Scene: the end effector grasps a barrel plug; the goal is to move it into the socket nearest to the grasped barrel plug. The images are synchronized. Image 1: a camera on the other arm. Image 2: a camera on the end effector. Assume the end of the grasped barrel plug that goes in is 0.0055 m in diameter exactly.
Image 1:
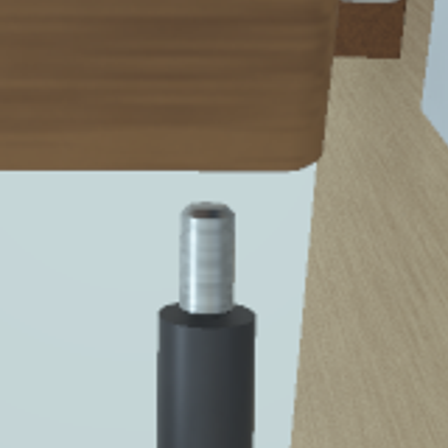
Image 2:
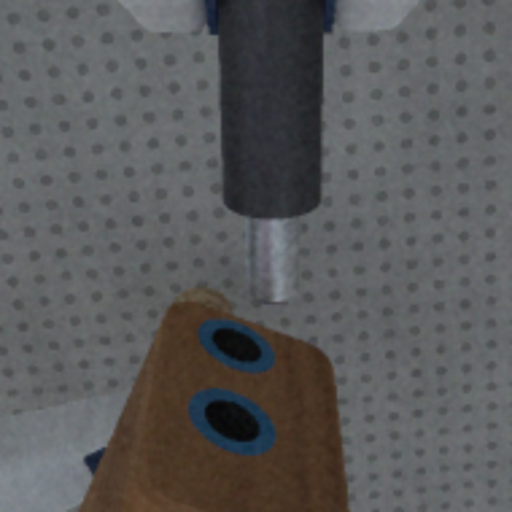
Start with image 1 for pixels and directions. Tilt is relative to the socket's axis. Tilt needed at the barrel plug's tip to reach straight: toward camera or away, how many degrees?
Toward, 23°
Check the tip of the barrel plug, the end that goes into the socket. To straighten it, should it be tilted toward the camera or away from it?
Toward the camera
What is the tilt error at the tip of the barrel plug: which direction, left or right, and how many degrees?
Left, 3°
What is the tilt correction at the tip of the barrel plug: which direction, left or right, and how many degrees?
Right, 3°
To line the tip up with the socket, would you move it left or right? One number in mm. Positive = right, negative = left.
3.1
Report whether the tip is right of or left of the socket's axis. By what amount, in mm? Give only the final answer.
Left, 3.1 mm
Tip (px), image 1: [207, 205]
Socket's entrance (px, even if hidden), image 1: [244, 129]
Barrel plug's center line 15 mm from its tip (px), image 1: [206, 352]
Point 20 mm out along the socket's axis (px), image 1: [233, 297]
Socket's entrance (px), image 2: [236, 345]
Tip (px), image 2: [273, 295]
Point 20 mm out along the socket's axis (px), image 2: [309, 191]
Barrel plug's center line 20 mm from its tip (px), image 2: [271, 112]
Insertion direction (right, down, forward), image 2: [-0.39, 0.86, 0.33]
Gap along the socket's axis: 8.9 mm
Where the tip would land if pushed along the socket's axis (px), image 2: [240, 363]
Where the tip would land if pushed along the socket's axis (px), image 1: [211, 126]
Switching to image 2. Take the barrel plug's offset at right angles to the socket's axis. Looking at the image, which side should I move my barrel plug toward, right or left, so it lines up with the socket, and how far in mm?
Left, 1.2 mm
